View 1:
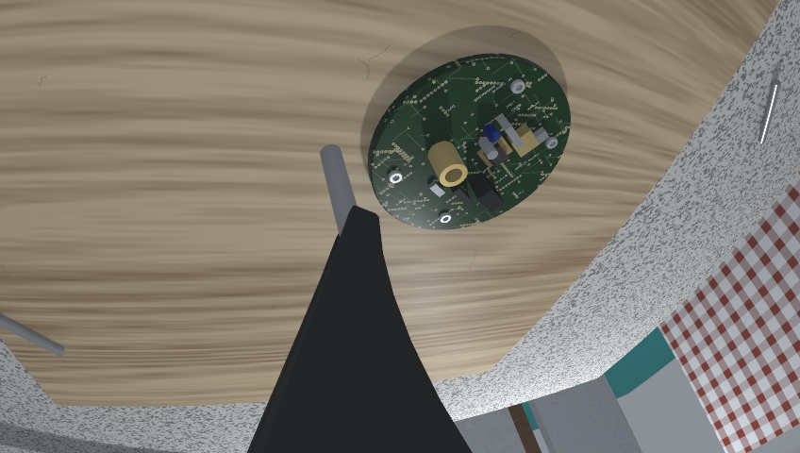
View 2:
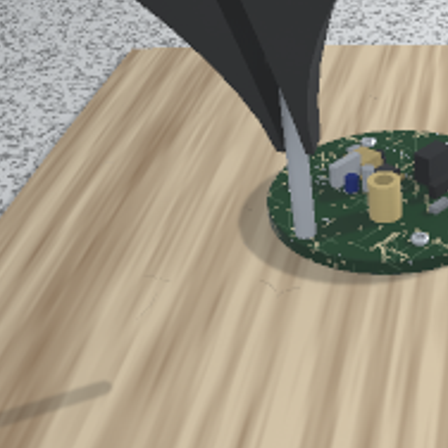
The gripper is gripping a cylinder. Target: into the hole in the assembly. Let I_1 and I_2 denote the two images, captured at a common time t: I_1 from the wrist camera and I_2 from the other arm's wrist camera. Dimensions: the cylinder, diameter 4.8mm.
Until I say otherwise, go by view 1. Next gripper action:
Move the cylinder 26.5 mm to the right and 33.9 mm away from the viewer. Then slide it straight in.
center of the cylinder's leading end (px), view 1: [330, 152]
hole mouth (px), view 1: [453, 175]
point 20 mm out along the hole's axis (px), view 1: [479, 225]
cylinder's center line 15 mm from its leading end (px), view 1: [342, 198]
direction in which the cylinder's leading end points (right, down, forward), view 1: [-0.29, -0.74, 0.61]
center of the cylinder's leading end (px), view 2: [305, 233]
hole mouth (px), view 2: [383, 179]
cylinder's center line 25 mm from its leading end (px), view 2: [295, 136]
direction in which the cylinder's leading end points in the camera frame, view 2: [0.05, 0.81, 0.58]
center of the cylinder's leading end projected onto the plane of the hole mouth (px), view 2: [309, 268]
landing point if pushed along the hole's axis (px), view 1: [324, 127]
